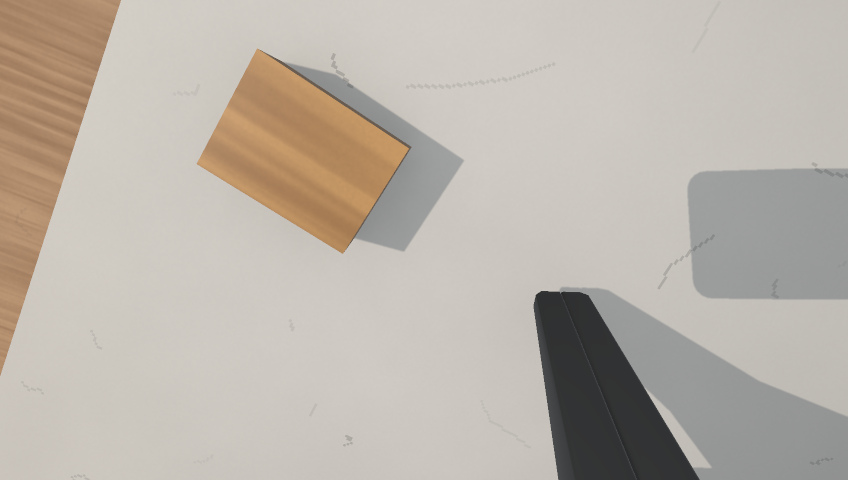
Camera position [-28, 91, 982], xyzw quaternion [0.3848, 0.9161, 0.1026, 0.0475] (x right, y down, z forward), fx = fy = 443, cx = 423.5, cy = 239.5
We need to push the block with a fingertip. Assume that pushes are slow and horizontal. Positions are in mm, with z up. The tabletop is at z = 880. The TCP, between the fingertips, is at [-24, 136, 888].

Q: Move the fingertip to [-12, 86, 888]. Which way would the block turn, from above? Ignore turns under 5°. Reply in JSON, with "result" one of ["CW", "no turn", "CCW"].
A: {"result": "no turn"}

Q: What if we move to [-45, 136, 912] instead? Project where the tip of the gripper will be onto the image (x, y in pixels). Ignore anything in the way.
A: [700, 259]
